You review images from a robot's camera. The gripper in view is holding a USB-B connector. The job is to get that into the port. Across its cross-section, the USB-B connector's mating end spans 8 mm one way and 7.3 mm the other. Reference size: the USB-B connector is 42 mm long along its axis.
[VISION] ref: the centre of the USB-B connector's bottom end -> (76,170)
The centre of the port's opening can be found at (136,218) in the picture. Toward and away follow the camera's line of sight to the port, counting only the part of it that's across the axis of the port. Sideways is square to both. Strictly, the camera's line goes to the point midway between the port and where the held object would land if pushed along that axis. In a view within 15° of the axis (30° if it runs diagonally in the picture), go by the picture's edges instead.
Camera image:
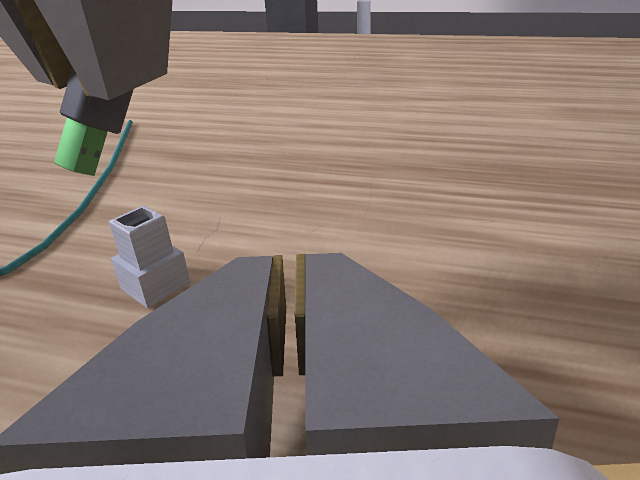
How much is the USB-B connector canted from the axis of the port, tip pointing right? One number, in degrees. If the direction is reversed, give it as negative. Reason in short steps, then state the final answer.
Tip at (76,170)
10 mm back along its center line: (87,132)
If it were straight, that would be at (63,132)
The difference has a component of 23.0 px right
At about 4.42 px/mm, that's 23.0 / 4.42 = 5.2 mm
Its upper end leans asin(5.2 / 10) = 31° that way, so its tip points left
So: -31
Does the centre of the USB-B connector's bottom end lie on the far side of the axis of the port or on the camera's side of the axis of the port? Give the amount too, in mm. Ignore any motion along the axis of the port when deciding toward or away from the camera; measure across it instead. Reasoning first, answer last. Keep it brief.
Tip at (76,170), port at (136,218)
Gap along the axis ≈ 19.0 mm
Pushed straight in, it lands at (98,233)
Its miss has a component of 5.5 px towards the camera
Scale that way ≈ 1.73 px/mm
Offset = 5.5 / 1.73 = 3.2 mm
So: 3.2 mm to the camera's side
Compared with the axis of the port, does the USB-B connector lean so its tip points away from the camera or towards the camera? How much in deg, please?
14° towards
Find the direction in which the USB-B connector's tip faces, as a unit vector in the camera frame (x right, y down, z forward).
[-0.34, 0.93, 0.12]
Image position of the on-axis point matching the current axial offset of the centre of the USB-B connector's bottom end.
(119,156)
